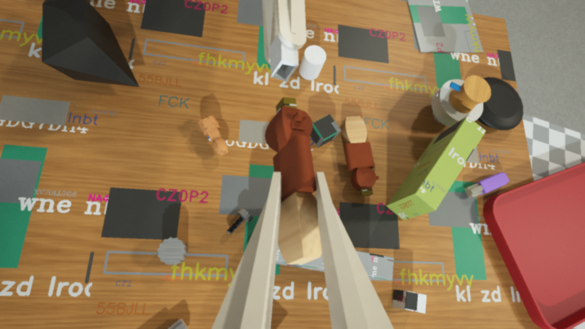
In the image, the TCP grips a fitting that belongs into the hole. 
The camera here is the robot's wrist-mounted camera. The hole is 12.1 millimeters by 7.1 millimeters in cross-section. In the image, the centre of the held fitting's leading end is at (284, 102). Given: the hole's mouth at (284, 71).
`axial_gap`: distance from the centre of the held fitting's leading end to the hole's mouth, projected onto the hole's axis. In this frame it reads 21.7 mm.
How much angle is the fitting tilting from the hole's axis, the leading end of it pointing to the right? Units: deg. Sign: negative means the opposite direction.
-4
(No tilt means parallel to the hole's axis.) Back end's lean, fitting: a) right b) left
a
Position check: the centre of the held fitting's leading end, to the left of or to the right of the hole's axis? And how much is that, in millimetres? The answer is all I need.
0 mm
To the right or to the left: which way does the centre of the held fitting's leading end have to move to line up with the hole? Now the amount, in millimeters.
0 mm
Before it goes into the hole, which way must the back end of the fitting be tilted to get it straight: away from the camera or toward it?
The back end must be tilted 2° toward the camera.
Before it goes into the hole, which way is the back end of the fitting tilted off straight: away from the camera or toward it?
The back end is tilted 2° away from the camera.
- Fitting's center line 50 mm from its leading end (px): (295, 189)
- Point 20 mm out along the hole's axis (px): (285, 99)
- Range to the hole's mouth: 20.5 cm
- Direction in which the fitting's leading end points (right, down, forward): [-0.11, -0.91, 0.41]
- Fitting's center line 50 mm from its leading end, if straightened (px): (287, 188)
